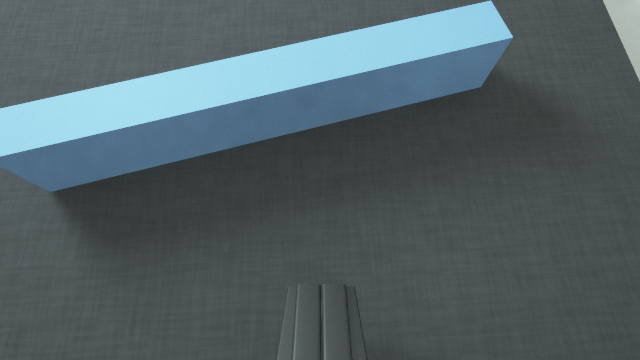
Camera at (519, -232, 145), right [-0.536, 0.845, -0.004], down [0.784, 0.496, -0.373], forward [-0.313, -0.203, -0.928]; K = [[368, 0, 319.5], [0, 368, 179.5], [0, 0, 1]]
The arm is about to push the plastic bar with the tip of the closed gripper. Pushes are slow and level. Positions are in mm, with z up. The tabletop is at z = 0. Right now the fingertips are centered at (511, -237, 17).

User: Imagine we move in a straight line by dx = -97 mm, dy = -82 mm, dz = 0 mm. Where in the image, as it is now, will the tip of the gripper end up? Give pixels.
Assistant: (283, 11)

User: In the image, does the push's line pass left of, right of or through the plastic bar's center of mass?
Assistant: Right of it

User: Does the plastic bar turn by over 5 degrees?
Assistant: Yes

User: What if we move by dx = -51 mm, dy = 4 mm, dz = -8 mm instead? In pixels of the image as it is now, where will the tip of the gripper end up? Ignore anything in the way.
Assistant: (399, 189)
